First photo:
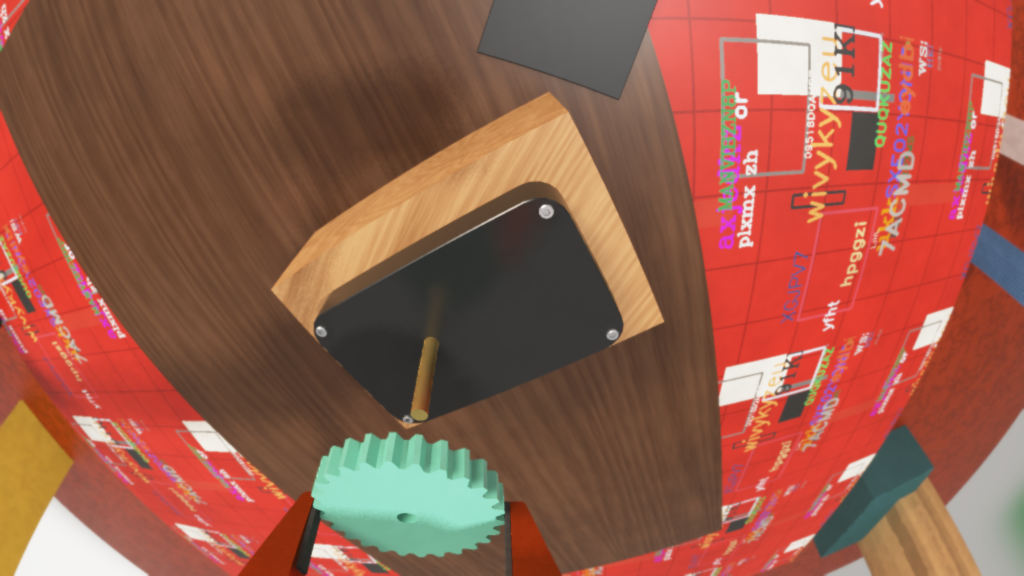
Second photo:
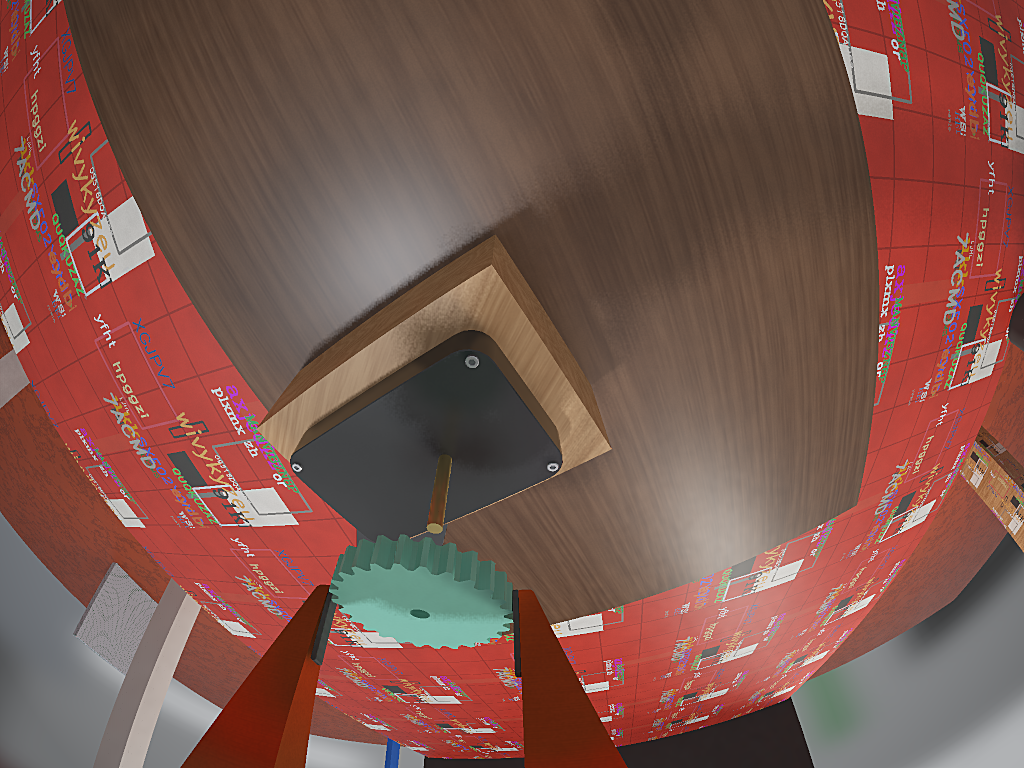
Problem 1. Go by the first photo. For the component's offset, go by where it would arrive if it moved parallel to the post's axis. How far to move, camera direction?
3 mm toward the camera.
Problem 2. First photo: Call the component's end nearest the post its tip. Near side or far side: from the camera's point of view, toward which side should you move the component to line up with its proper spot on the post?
Near side
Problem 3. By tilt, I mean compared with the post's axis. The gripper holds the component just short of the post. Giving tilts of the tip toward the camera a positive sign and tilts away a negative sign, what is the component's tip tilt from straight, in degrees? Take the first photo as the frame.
-2°
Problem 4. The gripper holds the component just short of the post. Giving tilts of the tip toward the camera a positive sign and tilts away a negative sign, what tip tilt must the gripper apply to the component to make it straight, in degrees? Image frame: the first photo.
+2°
